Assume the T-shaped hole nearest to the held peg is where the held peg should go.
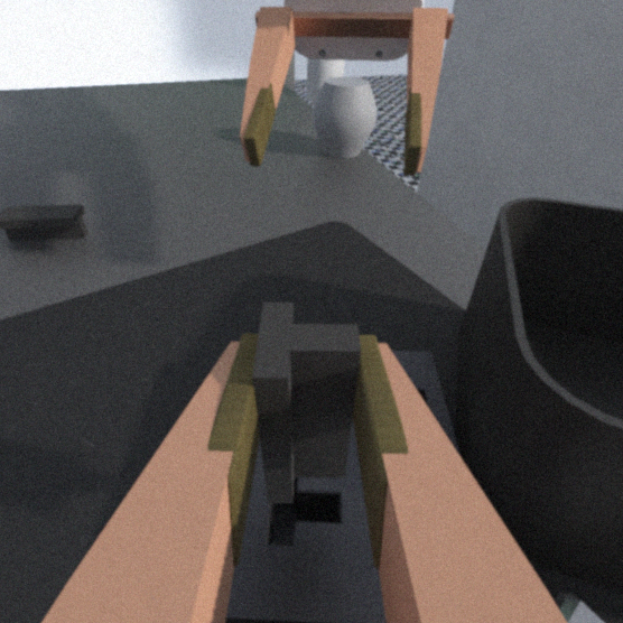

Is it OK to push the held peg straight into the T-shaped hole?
Yes. It's lined up and straight, so push it straight in.
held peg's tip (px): (307, 464)
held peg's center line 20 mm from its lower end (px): (307, 420)
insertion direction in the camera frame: [-0.02, 0.81, 0.59]
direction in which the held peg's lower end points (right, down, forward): [0.00, 0.80, 0.60]
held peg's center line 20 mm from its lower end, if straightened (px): (309, 418)
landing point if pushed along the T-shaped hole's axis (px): (305, 504)
